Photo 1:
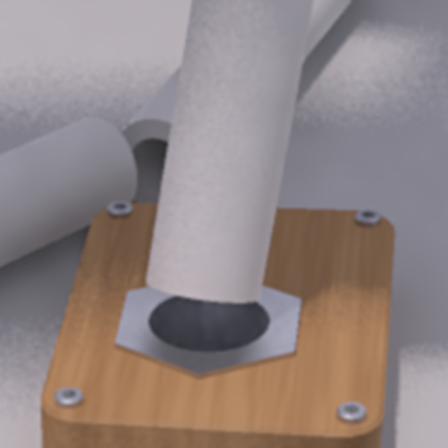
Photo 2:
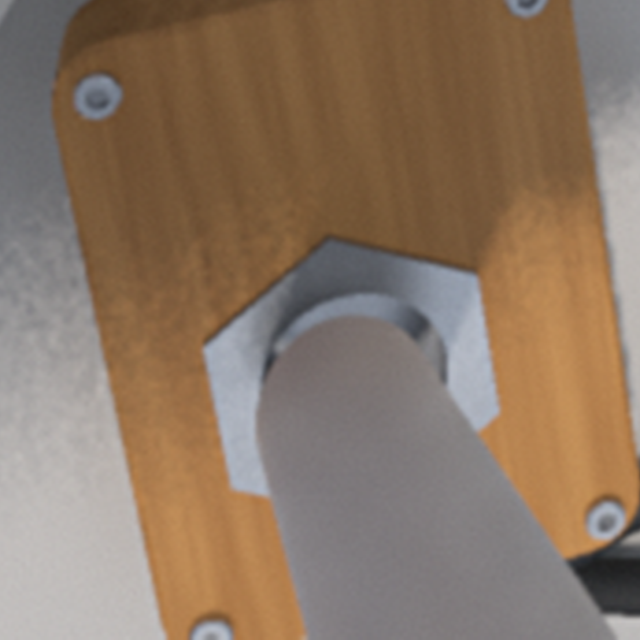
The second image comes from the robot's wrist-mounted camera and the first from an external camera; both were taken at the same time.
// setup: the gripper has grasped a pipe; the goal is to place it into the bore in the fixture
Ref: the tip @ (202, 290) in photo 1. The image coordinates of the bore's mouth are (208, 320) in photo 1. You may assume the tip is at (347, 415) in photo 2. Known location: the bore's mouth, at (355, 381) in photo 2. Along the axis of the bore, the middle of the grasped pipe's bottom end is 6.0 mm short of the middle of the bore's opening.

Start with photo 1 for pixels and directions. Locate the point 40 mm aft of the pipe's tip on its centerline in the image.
(240, 67)
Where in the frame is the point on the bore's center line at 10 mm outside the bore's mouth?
(210, 272)
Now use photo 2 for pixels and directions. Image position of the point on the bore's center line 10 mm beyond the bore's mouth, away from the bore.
(364, 442)
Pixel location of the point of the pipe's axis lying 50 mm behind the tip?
(433, 604)
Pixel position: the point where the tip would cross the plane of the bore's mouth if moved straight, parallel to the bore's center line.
(342, 379)
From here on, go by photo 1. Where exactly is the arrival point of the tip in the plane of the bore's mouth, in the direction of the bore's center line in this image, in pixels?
(201, 318)
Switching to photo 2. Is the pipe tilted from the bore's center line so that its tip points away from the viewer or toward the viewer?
away
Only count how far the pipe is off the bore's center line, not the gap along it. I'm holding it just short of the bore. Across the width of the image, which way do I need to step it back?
To the right.
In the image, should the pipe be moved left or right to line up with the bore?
Right
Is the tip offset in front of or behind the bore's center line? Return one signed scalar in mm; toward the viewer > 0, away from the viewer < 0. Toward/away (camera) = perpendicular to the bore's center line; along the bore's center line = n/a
0.7
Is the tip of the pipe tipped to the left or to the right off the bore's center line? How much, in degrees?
left, 6°
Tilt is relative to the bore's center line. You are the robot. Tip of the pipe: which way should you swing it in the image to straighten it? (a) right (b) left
a
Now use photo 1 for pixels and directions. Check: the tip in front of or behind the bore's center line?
behind
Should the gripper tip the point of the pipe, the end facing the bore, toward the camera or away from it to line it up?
Away from it
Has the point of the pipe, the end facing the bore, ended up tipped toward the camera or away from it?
Toward the camera
